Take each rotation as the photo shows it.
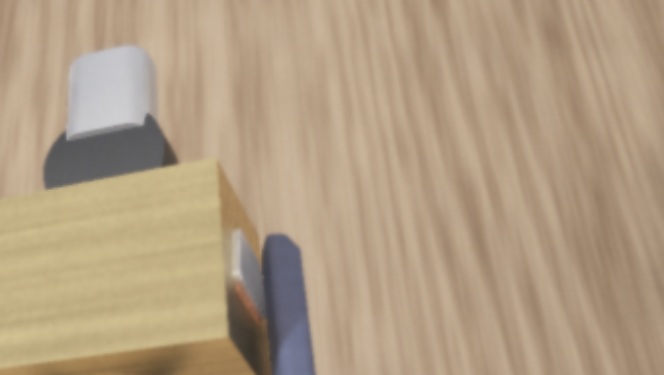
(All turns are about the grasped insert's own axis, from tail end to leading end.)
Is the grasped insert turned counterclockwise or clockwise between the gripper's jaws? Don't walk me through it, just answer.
Counterclockwise
